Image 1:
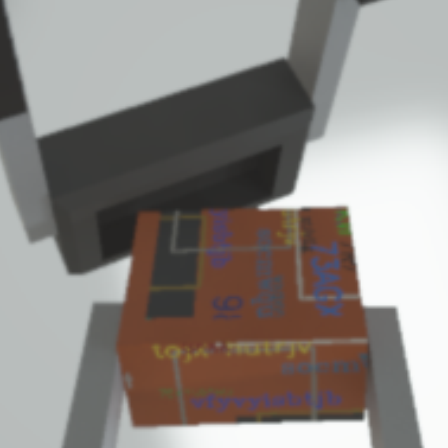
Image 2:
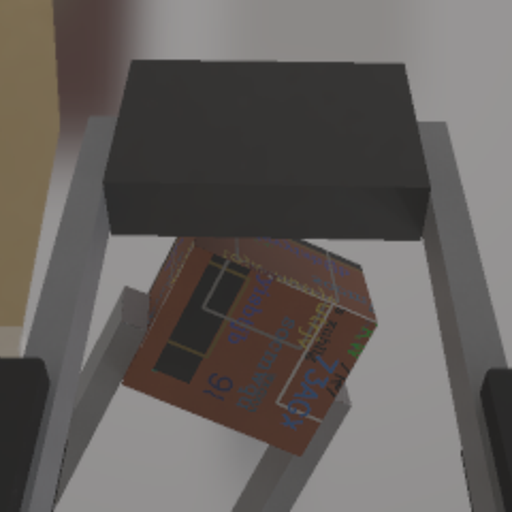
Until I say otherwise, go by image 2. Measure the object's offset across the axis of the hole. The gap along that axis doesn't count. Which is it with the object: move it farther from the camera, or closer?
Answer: Move it farther from the camera, 6 mm.
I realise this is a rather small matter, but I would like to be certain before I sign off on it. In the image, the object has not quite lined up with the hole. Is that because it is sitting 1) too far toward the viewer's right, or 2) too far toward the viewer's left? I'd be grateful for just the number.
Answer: 1
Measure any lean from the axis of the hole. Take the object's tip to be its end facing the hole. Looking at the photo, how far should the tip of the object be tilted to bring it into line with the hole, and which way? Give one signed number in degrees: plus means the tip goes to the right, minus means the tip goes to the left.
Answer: -25.3°
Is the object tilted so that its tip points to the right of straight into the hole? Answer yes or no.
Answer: yes
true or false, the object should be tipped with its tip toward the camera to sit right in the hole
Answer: true
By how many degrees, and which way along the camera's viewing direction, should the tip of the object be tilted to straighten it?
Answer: 24.2° toward the camera
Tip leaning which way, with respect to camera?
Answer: Away from the camera.
